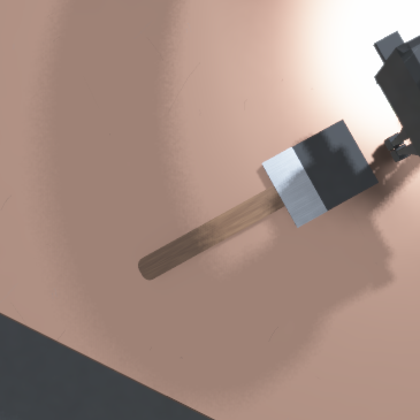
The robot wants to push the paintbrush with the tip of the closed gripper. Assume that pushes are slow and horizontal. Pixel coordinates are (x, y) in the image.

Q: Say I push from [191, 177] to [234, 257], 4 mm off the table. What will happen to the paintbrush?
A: It slides, and turns counterclockwise by about 25° (seen from above).

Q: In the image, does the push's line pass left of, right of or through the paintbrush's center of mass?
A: Left of it

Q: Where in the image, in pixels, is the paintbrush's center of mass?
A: [278, 196]

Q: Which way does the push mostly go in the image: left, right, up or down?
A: down
